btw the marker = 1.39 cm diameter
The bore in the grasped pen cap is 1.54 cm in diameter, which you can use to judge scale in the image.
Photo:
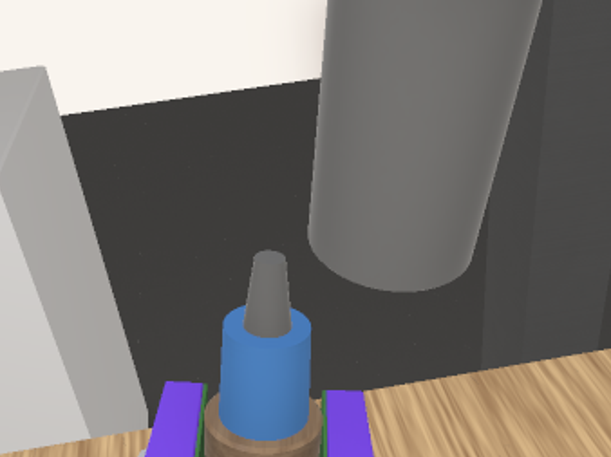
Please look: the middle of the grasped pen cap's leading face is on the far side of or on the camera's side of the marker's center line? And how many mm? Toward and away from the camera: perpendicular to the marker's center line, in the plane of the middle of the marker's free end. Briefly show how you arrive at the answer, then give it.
Leading end at [390, 242], marker at [270, 257]
Gap along the axis ≈ 10.9 mm
Pushed straight on, it lands at [377, 328]
Its miss has a component of 60.6 px towards the camera
Scale that way ≈ 3.81 px/mm
Offset = 60.6 / 3.81 = 15.9 mm
Answer: 15.9 mm to the camera's side
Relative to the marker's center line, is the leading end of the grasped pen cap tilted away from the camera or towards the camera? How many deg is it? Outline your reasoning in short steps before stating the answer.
If it were straight, the grasped pen cap would be seen about 66° from end-on
It's seen about 57° from end-on
Its back end leans 66 - 57 = 9° towards the camera, so its leading end points away from the camera
Answer: 9° away
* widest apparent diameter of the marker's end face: 31 px
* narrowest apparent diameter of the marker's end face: 14 px
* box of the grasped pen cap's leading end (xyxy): [308, 197, 471, 293]
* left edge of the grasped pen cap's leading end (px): [308, 233]
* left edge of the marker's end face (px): [254, 256]
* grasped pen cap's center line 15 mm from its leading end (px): [413, 106]
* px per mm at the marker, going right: 7.5
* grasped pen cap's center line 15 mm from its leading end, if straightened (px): [411, 97]
